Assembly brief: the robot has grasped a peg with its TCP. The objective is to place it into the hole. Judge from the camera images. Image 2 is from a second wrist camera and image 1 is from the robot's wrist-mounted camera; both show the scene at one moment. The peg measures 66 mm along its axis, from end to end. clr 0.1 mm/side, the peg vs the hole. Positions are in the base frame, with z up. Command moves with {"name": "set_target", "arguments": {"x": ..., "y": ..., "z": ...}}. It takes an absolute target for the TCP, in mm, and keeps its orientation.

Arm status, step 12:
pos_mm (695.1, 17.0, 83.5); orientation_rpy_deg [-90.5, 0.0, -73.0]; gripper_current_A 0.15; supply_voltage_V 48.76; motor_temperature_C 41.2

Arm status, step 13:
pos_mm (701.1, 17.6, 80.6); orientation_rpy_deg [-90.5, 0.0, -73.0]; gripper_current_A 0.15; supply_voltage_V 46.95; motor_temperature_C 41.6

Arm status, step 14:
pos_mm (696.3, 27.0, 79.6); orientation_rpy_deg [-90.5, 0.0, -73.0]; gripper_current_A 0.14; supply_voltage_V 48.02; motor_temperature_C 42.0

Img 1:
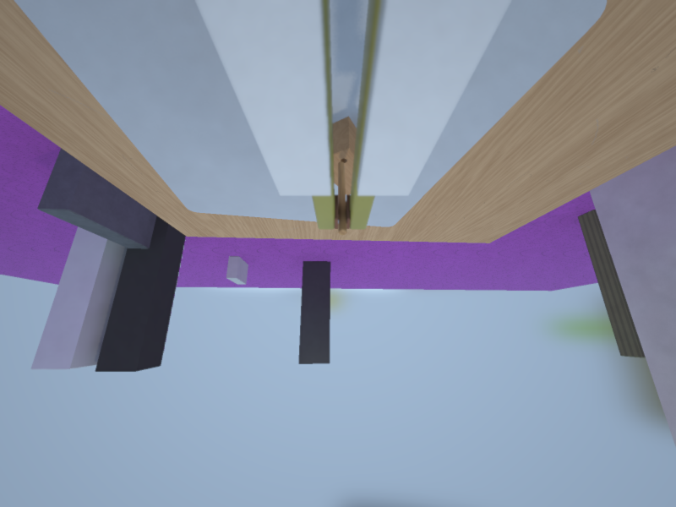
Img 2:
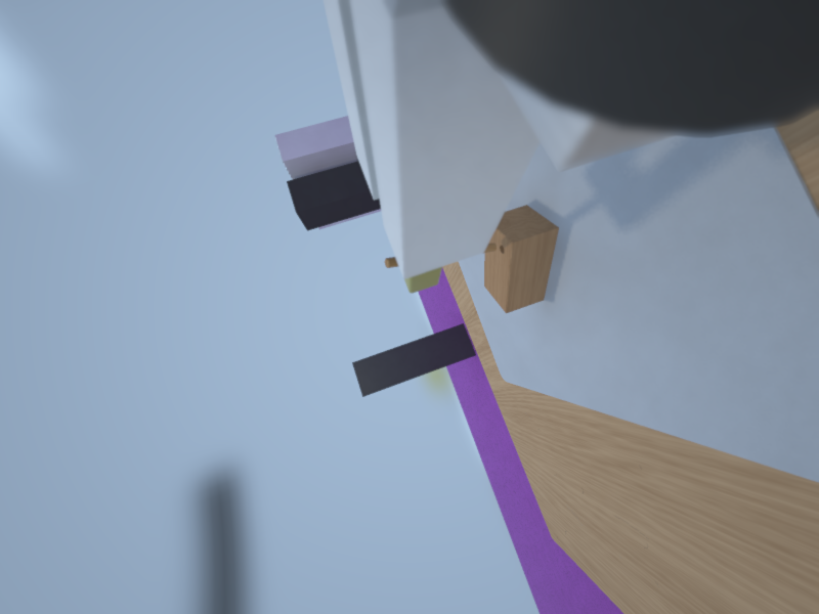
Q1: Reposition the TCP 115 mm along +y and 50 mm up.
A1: {"name": "set_target", "arguments": {"x": 696.3, "y": 142.0, "z": 129.6}}
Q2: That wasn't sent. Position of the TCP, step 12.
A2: (695.1, 17.0, 83.5)
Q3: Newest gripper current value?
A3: 0.14 A
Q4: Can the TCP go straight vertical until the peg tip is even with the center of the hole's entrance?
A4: {"name": "set_target", "arguments": {"x": 696.3, "y": 27.0, "z": 75.0}}
